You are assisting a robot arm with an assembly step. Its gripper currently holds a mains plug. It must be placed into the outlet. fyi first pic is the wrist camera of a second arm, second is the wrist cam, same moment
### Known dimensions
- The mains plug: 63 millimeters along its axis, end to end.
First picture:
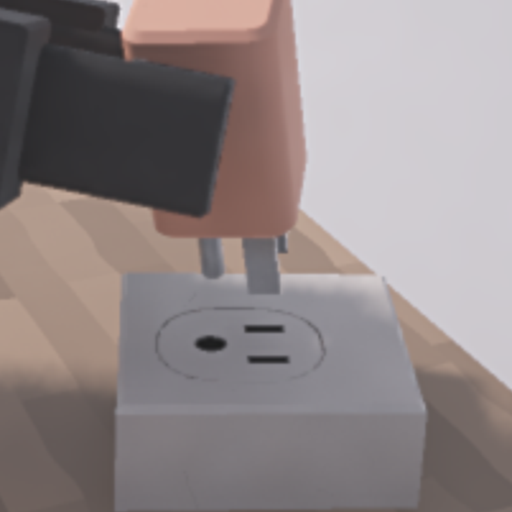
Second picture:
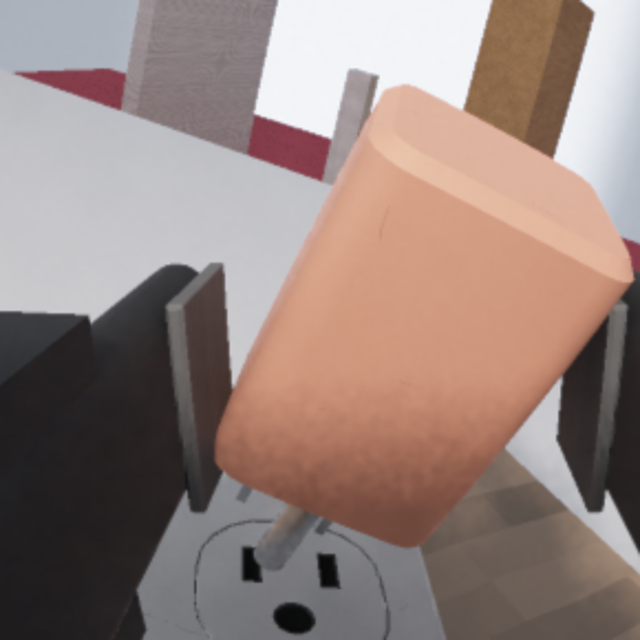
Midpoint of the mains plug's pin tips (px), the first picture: (243, 272)
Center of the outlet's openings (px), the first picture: (240, 343)
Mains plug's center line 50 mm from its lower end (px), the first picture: (215, 57)
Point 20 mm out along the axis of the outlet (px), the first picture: (245, 251)
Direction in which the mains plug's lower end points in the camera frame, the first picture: [0.06, 0.84, 0.55]
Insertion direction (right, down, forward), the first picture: [-0.07, 0.94, 0.33]
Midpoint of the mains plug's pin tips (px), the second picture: (276, 528)
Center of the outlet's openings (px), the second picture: (291, 590)
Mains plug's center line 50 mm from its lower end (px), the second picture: (445, 263)
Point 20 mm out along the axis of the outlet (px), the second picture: (313, 499)
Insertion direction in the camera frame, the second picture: [-0.24, 0.92, 0.30]
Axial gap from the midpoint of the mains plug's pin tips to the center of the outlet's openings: 0.013 m
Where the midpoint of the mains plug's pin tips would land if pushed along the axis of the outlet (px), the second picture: (264, 587)
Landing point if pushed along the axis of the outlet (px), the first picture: (240, 332)
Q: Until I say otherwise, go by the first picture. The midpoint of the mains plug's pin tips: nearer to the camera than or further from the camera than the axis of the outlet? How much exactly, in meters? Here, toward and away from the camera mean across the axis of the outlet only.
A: Further, 0.004 m
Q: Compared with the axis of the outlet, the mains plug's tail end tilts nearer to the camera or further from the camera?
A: Nearer
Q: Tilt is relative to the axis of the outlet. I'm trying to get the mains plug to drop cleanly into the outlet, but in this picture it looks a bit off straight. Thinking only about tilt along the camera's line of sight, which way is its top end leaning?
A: Toward the camera
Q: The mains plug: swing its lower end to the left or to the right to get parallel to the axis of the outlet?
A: Left
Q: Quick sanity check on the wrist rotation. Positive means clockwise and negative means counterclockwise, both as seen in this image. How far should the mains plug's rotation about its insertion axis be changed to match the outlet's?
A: -10.7°
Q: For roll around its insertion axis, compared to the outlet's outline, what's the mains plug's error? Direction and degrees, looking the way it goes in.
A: Clockwise 10.7°
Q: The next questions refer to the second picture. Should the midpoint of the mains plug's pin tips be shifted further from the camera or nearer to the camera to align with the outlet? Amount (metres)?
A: Further, 0.001 m
